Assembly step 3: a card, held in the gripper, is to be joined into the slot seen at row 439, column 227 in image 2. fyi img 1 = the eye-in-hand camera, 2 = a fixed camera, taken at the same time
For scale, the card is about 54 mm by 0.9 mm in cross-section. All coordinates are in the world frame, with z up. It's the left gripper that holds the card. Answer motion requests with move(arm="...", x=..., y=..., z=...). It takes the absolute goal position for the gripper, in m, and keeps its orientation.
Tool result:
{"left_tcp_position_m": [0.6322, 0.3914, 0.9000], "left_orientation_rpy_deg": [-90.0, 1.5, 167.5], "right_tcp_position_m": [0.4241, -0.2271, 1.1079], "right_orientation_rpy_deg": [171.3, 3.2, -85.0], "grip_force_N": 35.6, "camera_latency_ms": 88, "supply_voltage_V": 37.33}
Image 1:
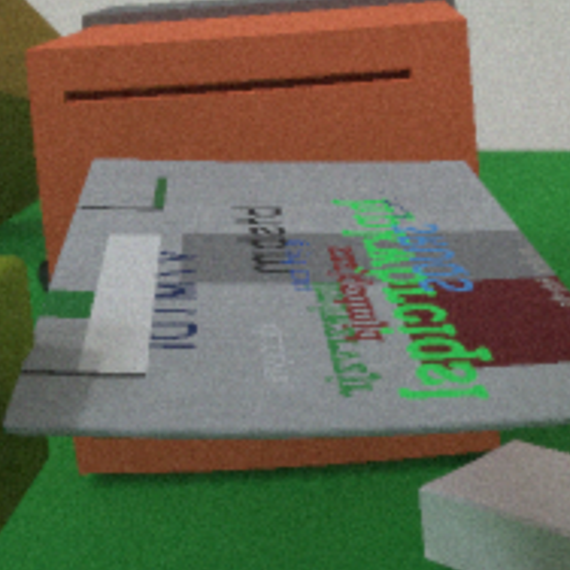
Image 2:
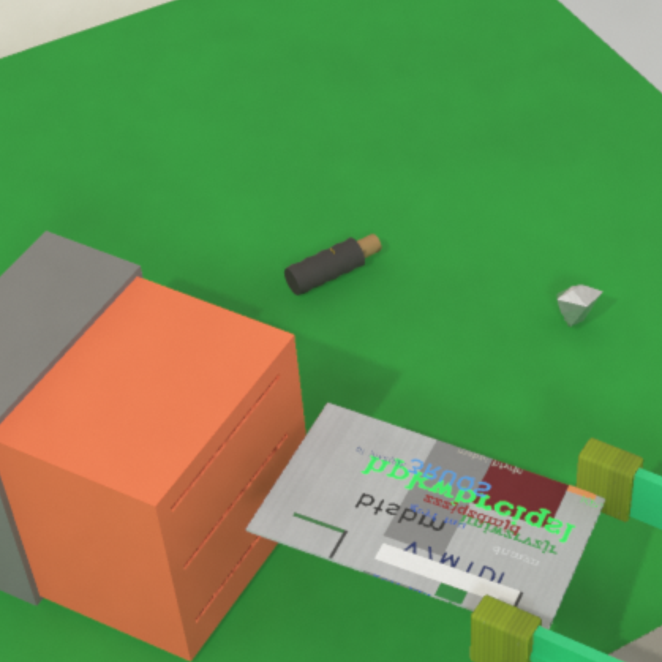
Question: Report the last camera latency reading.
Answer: 88 ms
